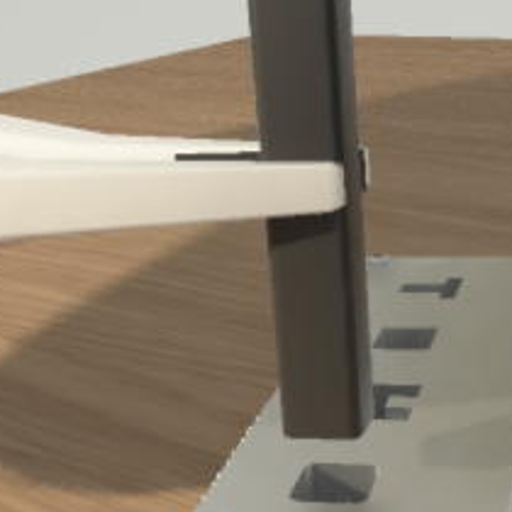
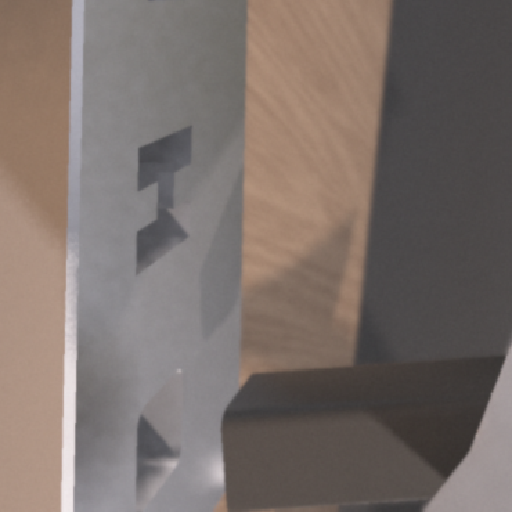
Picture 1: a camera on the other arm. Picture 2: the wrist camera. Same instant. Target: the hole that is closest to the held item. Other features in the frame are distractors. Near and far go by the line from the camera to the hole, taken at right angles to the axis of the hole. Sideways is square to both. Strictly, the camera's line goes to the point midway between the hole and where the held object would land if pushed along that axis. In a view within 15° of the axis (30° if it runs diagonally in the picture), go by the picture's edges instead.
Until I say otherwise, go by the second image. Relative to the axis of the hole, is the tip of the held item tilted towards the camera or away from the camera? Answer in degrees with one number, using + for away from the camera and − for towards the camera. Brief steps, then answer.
Tip at (242, 439)
30 mm back along its center line: (435, 425)
If it were straight, that would be at (436, 443)
The difference has a component of 1.0 px towards the camera
At about 0.66 px/mm, that's 1.0 / 0.66 = 1.5 mm
Its back end leans asin(1.5 / 30) = 3° that way, so its tip points away from the camera
Answer: +3
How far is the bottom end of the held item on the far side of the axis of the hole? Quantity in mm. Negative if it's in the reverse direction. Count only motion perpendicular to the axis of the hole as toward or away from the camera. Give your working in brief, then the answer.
The second image: tip at (242, 439), hole at (160, 438)
The first image: tip at (329, 424), hole at (335, 482)
Let g be the gap along the axis, d the offset away from the second image's camera, and s the offset downward in the second image
s ≈ 0.0 mm
In the second image it looks 11.8 mm out along the axis: 0.93 g + 0.36 d = 11.8
In the first image it looks 0.0 mm across the axis (right is positive): 0.7 d - 0.71 s = 0.0
Solving: g = 12.7 mm, d = 0.0 mm
Answer: 0.0
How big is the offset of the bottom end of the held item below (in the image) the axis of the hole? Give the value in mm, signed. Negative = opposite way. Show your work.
Tip at (242, 439), hole at (160, 438)
Gap along the axis ≈ 12.7 mm
Pushed straight in, it lands at (160, 437)
Its miss has a component of 0.2 px up in the image
Scale that way ≈ 7.52 px/mm
Offset = 0.2 / 7.52 = 0.0 mm
Answer: 0.0
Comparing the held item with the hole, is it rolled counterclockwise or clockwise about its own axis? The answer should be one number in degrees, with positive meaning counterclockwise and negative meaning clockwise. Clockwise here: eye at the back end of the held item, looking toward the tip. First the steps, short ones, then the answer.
Across its tip, its midline runs from (239, 390) to (246, 488)
Matched to the hole, that would run from (239, 390) to (246, 488)
So it's rolled about 0°
Answer: 0
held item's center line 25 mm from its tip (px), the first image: (320, 298)
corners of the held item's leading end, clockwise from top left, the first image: (301, 409), (377, 411), (359, 440), (279, 438)
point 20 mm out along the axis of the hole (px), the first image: (326, 390)
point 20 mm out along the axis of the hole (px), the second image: (289, 440)
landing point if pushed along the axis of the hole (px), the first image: (335, 482)
